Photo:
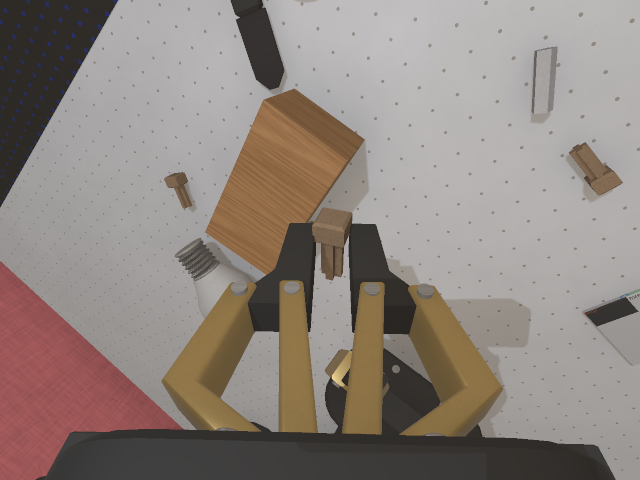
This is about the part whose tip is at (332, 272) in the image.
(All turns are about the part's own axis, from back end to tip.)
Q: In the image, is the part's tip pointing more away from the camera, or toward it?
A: away
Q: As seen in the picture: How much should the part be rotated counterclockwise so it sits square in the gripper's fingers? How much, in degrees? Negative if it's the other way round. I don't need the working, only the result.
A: 16.3
